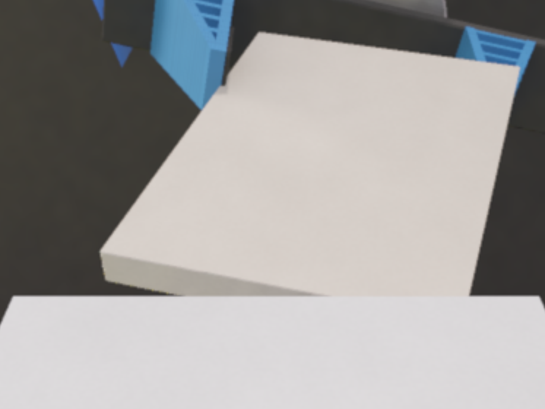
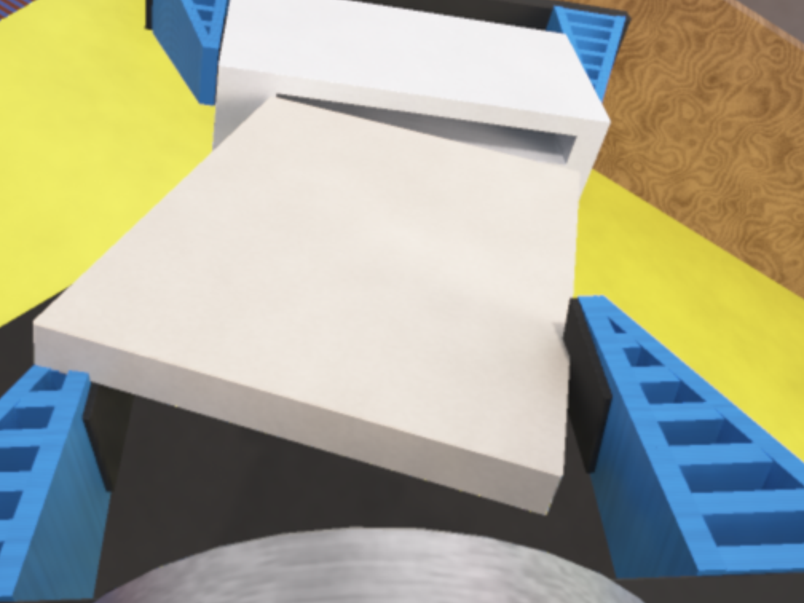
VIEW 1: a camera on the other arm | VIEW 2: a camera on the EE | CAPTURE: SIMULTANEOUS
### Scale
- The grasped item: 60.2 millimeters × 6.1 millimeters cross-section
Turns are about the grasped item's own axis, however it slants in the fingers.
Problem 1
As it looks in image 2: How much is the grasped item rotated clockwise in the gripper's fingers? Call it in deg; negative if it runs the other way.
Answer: 12
